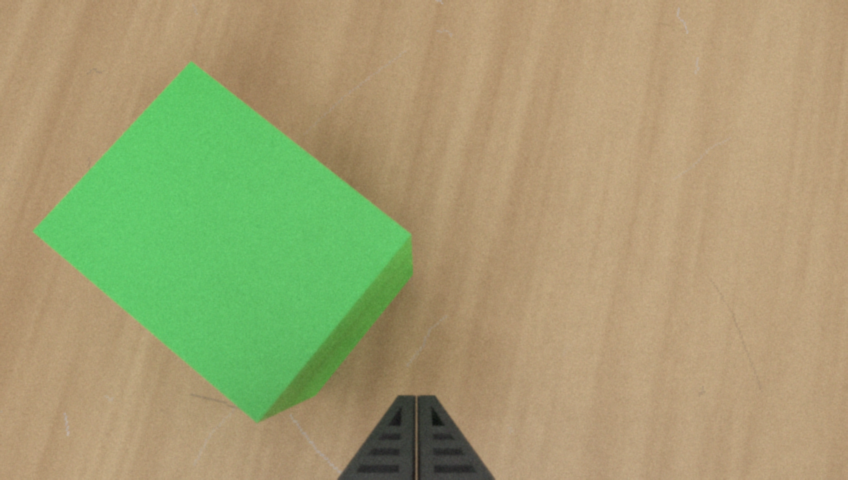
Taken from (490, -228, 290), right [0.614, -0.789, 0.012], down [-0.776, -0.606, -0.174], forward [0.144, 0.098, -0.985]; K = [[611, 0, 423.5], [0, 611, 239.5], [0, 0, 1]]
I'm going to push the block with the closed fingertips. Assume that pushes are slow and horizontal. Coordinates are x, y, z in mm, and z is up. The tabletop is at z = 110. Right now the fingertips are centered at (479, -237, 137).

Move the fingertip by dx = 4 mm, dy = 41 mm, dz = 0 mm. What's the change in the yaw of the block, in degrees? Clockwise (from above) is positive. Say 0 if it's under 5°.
0
